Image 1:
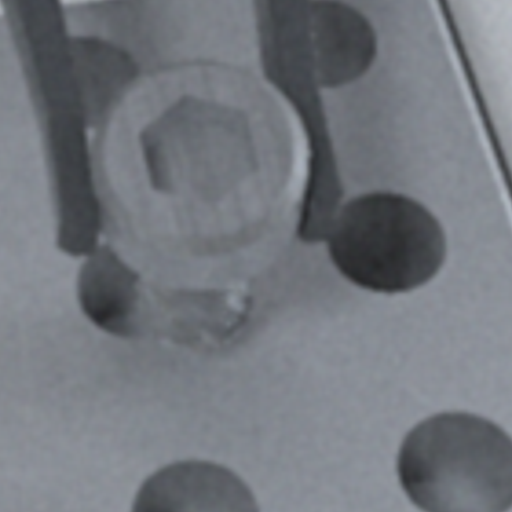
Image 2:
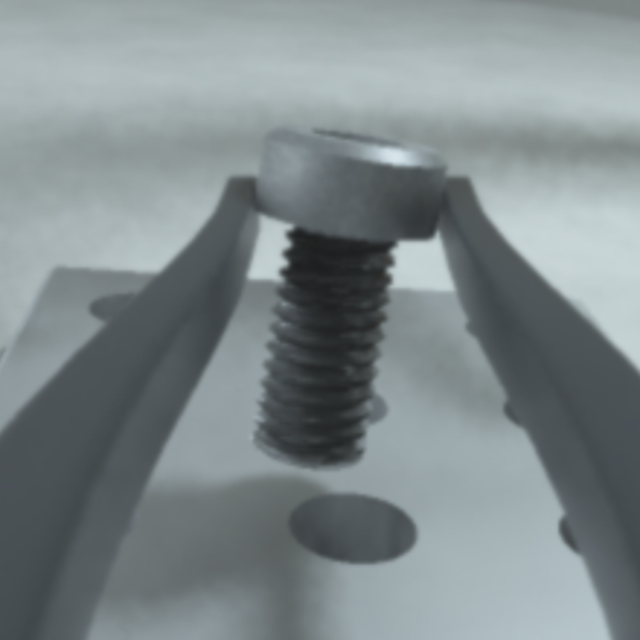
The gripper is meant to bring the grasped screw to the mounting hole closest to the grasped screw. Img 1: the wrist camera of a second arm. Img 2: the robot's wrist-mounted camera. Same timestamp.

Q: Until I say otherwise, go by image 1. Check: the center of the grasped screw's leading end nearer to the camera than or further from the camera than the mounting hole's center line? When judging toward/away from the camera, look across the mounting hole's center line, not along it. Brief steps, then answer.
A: Image 1: leading end at [195, 299], mounting hole at [136, 286]
Image 2: leading end at [307, 448], mounting hole at [353, 526]
Let g be the gap along the axis, d the offset away from image 1's camera, and s the offset to the right in image 1
s ≈ 8.2 mm
In image 1 it looks -1.4 mm out along the axis: 0.52 g + 0.85 d - 0.03 s = -1.4
In image 2 it looks 9.3 mm out along the axis: 0.86 g - 0.51 d + 0.08 s = 9.3
Solving: g = 6.8 mm, d = -5.5 mm
=> nearer
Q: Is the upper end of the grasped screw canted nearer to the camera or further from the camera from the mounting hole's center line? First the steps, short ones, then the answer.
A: If it were straight, the grasped screw would be seen about 31° from end-on
It's seen about 23° from end-on
Its upper end leans 31 - 23 = 8° nearer to the camera, so its leading end points further from the camera
=> nearer
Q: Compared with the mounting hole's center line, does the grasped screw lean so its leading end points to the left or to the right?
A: right
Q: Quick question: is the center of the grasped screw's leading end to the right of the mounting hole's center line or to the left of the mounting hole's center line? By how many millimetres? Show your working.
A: Leading end at [195, 299], mounting hole at [136, 286]
Gap along the axis ≈ 6.8 mm
Pushed straight in, it lands at [192, 325]
Its miss has a component of 59.0 px to the right
Scale that way ≈ 7.16 px/mm
Offset = 59.0 / 7.16 = 8.2 mm
=> right, 8.2 mm
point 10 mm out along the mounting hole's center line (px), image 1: [138, 247]
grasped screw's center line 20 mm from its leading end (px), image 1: [196, 237]
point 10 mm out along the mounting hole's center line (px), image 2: [360, 457]
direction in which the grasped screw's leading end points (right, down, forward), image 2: [-0.16, 0.98, 0.08]
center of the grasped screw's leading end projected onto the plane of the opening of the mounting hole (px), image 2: [303, 493]
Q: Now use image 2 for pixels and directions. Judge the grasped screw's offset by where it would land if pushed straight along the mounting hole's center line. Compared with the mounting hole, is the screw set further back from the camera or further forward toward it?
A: Further back
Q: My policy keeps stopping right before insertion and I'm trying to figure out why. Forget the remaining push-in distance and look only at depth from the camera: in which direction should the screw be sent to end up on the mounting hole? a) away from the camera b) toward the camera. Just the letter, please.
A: b
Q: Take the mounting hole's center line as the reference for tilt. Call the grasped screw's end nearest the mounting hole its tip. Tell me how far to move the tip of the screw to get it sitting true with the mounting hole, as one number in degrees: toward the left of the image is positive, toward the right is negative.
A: -4°
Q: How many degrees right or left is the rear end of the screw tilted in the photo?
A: 4° right.
